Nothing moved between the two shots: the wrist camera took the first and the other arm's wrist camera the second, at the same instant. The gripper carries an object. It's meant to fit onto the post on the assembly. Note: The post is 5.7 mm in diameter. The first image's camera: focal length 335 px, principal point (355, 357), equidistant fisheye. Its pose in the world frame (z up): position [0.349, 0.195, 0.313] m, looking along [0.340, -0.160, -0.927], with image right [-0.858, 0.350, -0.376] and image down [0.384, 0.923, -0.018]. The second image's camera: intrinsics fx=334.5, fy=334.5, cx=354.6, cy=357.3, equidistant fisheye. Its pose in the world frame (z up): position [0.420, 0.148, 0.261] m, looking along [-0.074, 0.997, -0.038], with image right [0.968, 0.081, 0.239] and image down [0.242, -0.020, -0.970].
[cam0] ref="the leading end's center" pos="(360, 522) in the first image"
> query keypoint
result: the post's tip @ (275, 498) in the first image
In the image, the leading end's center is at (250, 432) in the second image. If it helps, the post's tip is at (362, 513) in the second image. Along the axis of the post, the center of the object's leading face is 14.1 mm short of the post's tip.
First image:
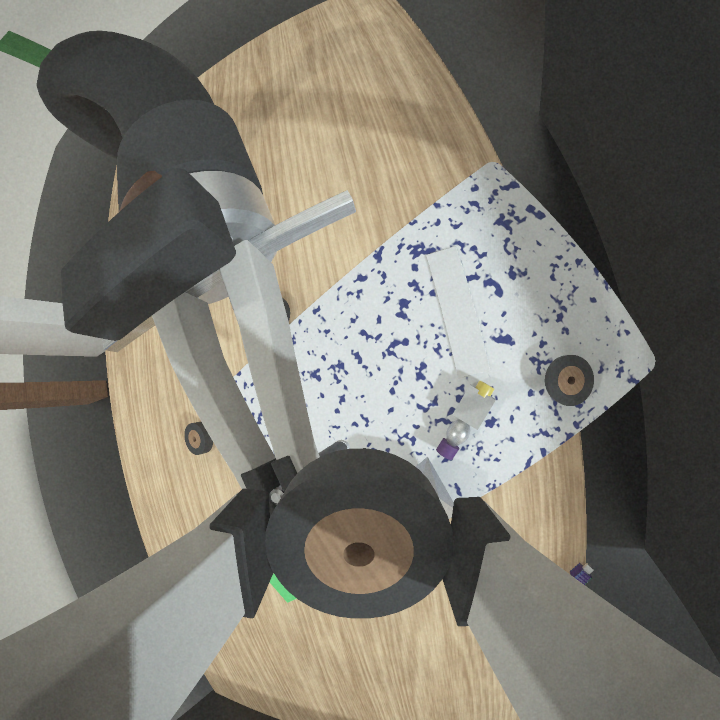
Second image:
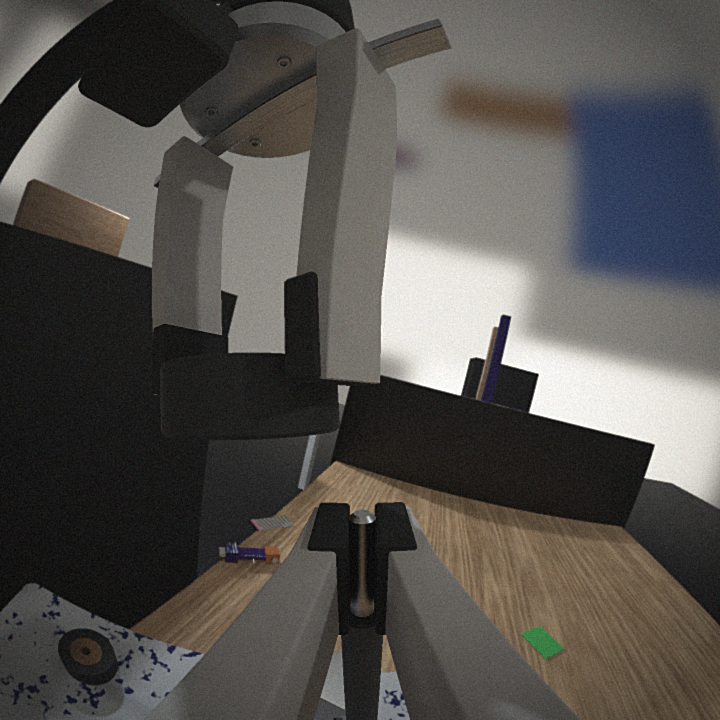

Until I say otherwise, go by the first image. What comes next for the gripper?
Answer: Tilt the object's tail end 6.7° left and 7.5° up in the image, pivoting on its leading end. Shift the object 30.1 mm left. Then slide it straight on.
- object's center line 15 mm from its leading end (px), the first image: (359, 552)
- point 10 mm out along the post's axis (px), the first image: (263, 506)
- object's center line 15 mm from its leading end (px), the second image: (248, 372)
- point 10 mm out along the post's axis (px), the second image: (362, 470)
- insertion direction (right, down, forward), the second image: [0.01, 1.00, 0.02]
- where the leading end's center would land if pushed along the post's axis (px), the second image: (254, 485)
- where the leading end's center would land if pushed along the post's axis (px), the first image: (366, 506)
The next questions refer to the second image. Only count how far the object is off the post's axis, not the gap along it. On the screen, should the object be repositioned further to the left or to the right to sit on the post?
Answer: It should be repositioned further to the right.
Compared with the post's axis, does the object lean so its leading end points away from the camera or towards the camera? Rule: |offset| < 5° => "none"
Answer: towards
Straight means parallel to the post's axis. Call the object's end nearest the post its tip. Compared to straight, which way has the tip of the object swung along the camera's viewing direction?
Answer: Toward the camera
